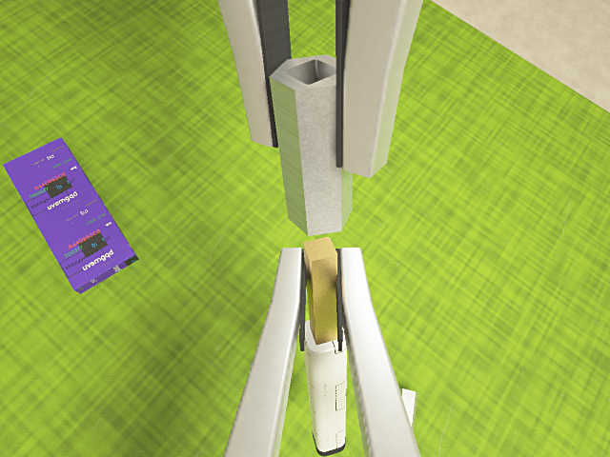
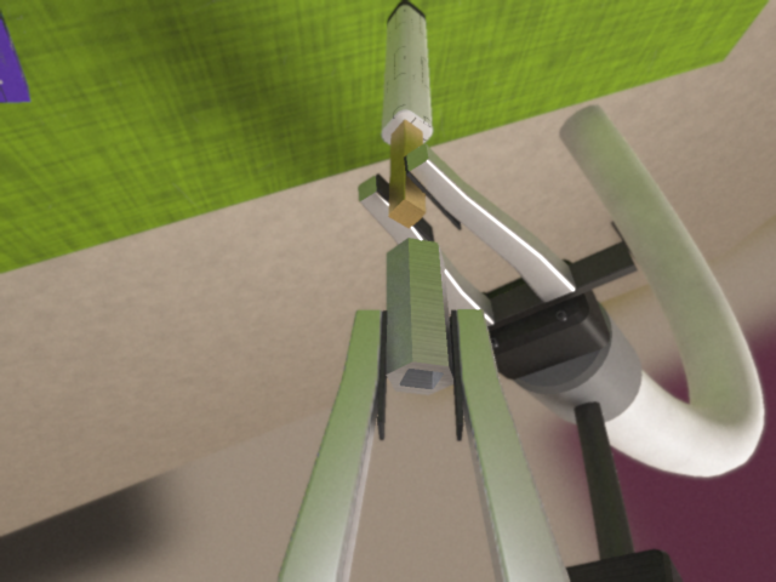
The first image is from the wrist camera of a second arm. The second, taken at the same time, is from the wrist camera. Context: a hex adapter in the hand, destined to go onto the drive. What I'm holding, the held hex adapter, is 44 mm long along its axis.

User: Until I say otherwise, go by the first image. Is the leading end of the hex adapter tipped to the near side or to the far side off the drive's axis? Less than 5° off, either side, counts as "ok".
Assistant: ok
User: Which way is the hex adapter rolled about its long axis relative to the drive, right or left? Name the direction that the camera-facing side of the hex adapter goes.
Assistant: right
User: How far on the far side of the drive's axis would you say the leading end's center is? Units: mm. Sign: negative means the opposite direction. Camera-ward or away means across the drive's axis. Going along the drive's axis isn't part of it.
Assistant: -4
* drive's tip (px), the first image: (319, 248)
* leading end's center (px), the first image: (320, 214)
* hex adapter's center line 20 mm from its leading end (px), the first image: (317, 159)
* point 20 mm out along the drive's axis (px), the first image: (317, 201)
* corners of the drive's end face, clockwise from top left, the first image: (302, 242), (329, 236), (337, 255), (310, 261)
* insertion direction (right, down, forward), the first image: [0.06, 0.75, 0.66]
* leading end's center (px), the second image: (415, 257)
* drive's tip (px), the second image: (407, 214)
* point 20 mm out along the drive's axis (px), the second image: (407, 256)
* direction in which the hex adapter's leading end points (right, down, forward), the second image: [0.00, -0.79, 0.62]
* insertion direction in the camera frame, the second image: [0.02, -0.76, 0.65]
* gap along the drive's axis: 18 mm
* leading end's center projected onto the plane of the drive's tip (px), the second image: (414, 220)
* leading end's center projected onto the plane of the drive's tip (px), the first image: (322, 256)
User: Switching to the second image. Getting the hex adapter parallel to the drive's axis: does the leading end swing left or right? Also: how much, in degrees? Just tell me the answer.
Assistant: 1° right
